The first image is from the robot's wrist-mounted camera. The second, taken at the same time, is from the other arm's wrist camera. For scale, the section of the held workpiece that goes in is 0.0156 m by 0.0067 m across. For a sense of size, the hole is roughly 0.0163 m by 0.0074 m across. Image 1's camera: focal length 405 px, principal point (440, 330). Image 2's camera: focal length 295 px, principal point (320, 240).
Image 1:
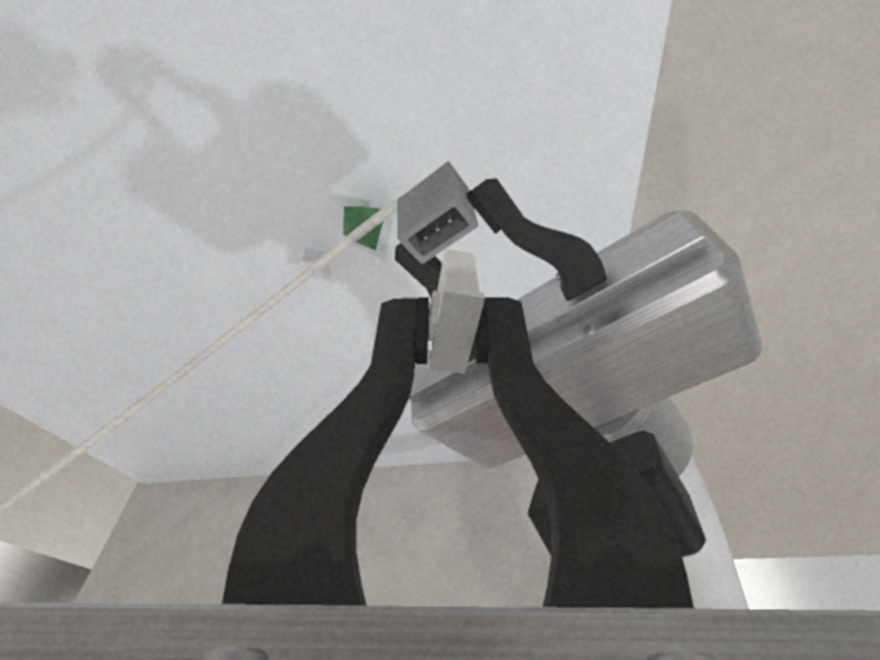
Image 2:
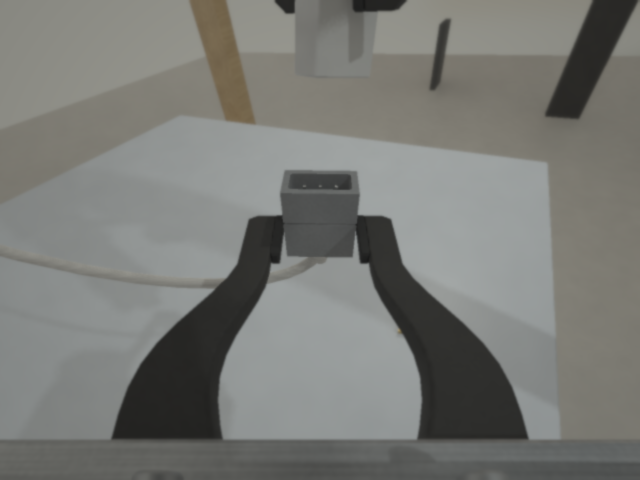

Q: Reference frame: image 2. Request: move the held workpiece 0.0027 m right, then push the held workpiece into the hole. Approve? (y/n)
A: No. That move goes the wrong way. Tilt the held workpiece's tail end 3° left and 12° towards the camera, pivoting on its leading end. Turn it 44° clockwise, as seen from its tail end. Shift the held workpiece 0.0027 m left. Then guide it straight in.
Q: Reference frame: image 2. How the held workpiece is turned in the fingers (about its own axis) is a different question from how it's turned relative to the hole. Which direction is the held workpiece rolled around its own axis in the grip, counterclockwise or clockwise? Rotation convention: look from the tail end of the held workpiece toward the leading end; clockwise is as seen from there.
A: clockwise
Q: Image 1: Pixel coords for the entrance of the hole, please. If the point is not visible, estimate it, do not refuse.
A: (437, 232)
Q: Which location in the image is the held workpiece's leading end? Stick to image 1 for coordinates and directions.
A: (453, 282)
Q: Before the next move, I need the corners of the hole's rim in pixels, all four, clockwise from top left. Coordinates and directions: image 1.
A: (406, 239), (454, 205), (470, 225), (422, 257)
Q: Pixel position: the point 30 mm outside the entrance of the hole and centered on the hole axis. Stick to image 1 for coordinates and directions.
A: (446, 304)
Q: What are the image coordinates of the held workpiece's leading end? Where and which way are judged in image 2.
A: (333, 76)
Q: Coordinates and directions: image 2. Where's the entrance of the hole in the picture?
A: (320, 181)
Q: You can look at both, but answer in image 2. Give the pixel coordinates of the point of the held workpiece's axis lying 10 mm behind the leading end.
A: (338, 15)
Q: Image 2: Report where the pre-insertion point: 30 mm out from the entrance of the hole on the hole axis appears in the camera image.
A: (320, 46)
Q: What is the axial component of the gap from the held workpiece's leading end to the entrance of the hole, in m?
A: 0.0247
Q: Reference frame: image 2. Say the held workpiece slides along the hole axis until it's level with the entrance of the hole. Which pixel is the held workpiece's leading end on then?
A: (330, 180)
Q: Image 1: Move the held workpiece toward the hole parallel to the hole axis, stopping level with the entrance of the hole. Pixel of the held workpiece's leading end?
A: (445, 226)
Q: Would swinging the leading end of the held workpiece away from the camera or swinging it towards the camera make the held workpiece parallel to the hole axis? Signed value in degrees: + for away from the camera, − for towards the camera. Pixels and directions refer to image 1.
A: -12
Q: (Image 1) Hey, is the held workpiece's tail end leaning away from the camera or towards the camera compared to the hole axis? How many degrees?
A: 12° towards
